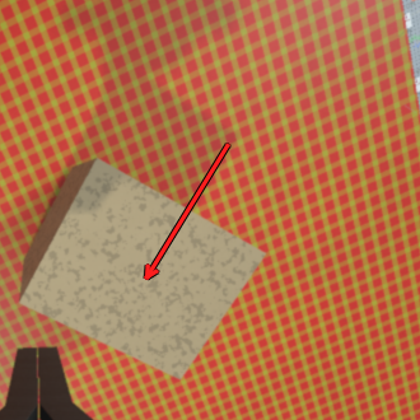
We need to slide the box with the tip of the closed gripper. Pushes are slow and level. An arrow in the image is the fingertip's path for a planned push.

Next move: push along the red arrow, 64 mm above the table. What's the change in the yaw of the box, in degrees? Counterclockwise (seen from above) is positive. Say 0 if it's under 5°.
-20
